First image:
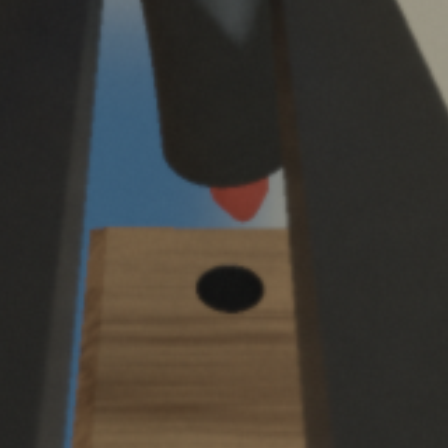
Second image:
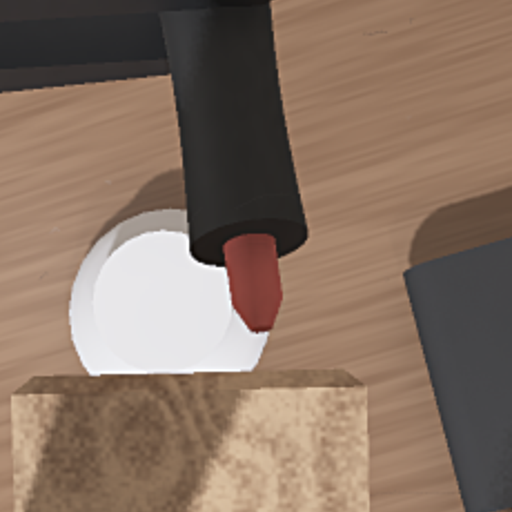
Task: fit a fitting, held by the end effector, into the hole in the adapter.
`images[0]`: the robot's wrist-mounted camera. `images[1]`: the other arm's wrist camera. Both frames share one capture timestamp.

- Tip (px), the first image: x=244, y=212
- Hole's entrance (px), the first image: x=230, y=288
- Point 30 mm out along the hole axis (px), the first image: x=240, y=12
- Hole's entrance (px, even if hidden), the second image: x=239, y=396
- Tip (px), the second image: x=261, y=329
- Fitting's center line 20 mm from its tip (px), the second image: x=235, y=150
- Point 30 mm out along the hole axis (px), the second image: x=233, y=110
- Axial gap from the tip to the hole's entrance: 0.007 m
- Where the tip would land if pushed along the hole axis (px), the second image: x=262, y=394
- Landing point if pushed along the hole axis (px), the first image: x=241, y=270

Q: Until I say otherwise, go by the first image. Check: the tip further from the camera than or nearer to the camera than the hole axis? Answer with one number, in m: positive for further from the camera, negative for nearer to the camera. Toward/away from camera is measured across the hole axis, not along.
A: 0.002

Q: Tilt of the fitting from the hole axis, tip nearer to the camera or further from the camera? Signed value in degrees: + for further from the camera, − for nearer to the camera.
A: 7

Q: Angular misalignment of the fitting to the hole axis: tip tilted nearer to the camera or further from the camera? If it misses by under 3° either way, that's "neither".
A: Further

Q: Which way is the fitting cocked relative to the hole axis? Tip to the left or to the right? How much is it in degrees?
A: 9° right

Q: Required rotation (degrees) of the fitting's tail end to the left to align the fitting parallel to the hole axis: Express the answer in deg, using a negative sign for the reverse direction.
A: -9

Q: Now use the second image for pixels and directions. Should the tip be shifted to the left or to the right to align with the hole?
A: Left

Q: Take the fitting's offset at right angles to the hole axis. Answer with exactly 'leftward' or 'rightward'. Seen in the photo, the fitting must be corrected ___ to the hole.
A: leftward
